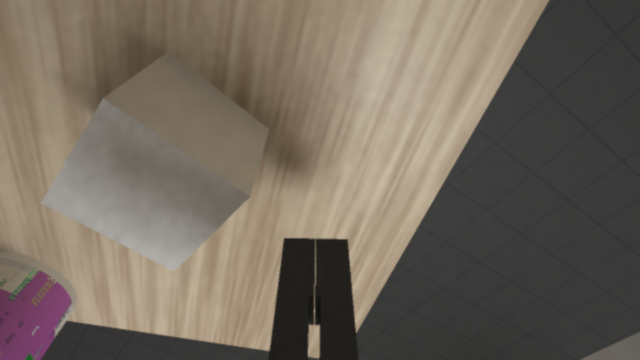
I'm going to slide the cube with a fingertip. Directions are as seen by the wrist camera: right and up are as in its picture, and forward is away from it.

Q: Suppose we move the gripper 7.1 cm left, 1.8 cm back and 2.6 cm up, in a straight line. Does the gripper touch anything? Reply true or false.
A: true

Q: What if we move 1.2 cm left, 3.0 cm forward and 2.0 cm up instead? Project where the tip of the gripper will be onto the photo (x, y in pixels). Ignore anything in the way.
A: (290, 197)

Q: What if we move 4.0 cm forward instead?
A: (316, 236)

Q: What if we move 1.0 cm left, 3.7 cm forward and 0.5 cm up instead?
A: (296, 227)

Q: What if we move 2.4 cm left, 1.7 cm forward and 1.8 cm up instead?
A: (260, 203)

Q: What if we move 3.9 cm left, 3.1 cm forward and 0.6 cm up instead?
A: (234, 227)

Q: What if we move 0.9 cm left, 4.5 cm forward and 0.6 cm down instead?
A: (300, 246)

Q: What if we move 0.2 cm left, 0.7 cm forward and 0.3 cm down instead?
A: (311, 257)
